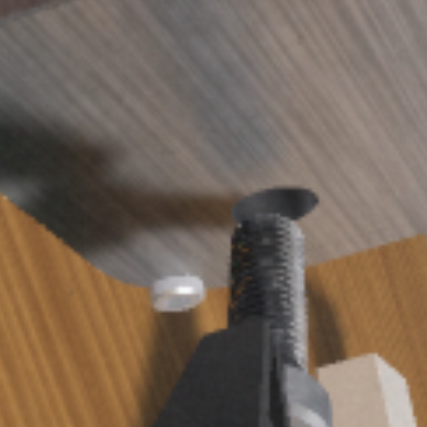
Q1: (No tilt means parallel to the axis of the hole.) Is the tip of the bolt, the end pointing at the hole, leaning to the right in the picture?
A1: Yes
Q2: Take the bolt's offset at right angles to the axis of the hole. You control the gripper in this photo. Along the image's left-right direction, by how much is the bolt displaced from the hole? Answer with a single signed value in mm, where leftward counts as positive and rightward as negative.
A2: +1 mm
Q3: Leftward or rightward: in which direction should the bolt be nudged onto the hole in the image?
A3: Rightward
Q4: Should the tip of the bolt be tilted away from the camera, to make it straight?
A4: No
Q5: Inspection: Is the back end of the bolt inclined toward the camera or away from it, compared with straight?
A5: The back end is inclined 29° toward the camera.
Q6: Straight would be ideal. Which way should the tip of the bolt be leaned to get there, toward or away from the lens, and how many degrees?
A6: Toward the lens, 29°
